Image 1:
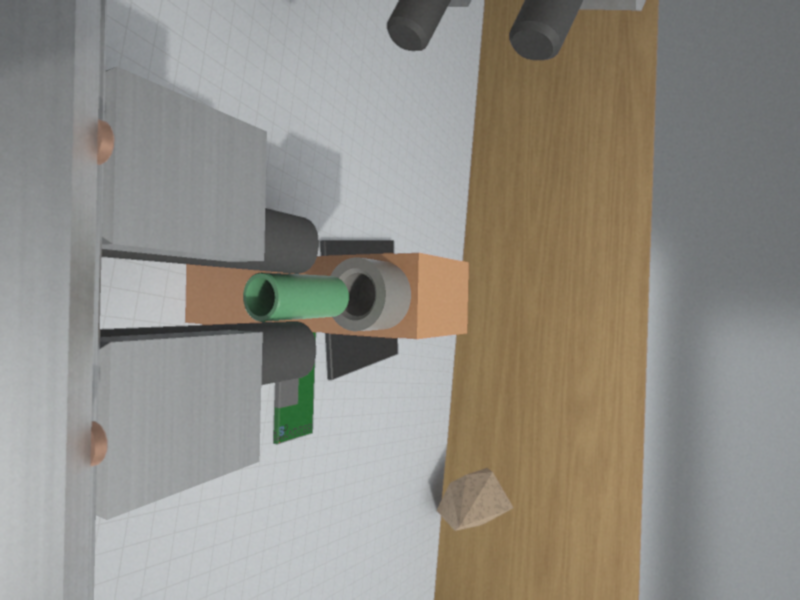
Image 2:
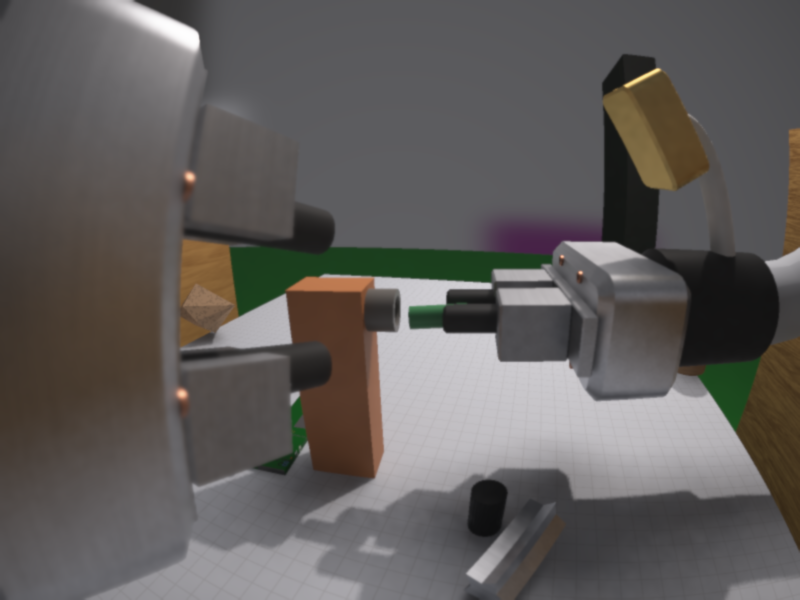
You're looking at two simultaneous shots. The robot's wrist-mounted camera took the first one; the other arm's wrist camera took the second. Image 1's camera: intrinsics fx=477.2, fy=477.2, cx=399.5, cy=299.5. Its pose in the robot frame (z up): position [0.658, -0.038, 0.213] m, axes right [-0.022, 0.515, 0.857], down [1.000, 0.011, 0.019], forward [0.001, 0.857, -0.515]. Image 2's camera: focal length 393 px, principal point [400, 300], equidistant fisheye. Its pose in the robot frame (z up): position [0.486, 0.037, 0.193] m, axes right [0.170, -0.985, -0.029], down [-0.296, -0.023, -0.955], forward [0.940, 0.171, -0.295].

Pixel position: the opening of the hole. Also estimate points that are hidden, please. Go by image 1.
[354, 294]
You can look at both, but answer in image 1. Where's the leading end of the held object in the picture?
[331, 296]
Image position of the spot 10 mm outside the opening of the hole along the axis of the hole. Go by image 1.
[331, 293]
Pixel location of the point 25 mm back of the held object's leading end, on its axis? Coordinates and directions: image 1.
[266, 297]
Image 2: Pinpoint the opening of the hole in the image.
[397, 310]
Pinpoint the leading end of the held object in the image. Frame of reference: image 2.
[410, 317]
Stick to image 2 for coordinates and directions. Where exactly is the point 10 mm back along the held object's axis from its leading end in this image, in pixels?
[431, 316]
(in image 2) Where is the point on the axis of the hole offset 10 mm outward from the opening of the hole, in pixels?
[418, 311]
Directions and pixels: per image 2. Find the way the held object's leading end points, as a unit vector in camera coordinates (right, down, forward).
[-0.98, 0.05, 0.17]
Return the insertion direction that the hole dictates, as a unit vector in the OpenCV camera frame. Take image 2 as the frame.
[-0.98, -0.02, 0.17]
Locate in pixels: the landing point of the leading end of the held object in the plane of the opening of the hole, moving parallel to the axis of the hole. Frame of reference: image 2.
[397, 317]
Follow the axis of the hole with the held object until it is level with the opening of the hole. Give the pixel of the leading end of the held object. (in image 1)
[344, 296]
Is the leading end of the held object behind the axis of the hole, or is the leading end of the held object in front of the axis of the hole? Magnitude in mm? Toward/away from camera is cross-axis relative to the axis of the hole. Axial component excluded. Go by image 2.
Behind, 1.9 mm
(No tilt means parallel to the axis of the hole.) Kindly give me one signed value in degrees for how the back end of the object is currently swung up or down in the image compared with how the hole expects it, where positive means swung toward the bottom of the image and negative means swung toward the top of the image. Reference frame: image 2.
-4°
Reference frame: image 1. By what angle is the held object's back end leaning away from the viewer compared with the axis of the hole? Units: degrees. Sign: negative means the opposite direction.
-4
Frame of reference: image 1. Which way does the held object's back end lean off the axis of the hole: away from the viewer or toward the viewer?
Toward
